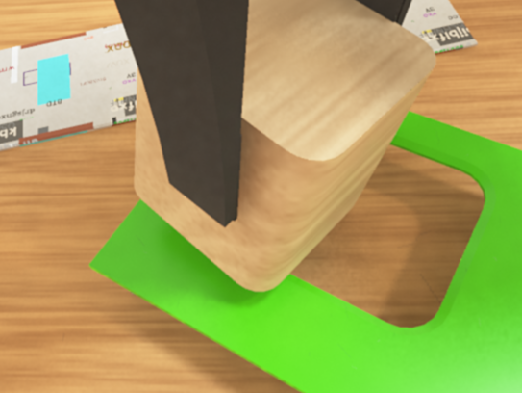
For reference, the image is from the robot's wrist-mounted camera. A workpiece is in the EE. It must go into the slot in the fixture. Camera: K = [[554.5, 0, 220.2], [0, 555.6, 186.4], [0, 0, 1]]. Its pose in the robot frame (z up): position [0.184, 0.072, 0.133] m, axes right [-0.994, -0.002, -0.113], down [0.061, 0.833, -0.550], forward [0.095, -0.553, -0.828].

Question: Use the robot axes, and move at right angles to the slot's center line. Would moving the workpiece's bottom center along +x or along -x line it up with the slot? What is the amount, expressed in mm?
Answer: 27.8 mm -x
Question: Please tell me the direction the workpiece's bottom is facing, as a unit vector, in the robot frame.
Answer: [0.25, 0.06, -0.97]
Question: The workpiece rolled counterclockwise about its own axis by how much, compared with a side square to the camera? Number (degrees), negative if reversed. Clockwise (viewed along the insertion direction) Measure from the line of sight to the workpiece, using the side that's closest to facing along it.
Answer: -27
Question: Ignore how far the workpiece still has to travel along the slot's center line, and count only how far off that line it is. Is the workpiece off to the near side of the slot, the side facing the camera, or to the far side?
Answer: far
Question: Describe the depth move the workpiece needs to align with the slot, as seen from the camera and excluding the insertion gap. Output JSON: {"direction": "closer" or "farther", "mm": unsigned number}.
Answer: {"direction": "closer", "mm": 1.3}
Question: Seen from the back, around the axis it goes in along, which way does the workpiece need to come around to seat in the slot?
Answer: Counterclockwise
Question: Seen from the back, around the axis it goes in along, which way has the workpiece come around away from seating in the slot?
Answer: Clockwise
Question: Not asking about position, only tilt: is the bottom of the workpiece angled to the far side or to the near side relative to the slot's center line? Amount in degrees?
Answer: 5° to the near side
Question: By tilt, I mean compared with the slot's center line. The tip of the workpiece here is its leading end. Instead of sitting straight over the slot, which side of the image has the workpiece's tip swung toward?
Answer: Left
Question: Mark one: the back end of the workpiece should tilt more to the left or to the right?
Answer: left
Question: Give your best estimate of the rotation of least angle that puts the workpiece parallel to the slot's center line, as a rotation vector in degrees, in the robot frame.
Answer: [-3, 15, 0]
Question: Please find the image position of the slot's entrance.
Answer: (368, 212)
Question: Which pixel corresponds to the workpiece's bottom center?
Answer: (248, 187)
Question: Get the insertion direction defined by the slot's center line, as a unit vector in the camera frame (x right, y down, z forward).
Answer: [0.11, 0.55, 0.83]
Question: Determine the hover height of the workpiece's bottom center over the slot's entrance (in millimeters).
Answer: 6.9
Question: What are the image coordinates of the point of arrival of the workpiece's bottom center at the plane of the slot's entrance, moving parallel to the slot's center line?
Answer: (250, 203)
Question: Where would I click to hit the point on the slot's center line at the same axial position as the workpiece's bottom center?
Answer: (371, 196)
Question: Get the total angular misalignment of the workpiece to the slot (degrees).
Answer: 15
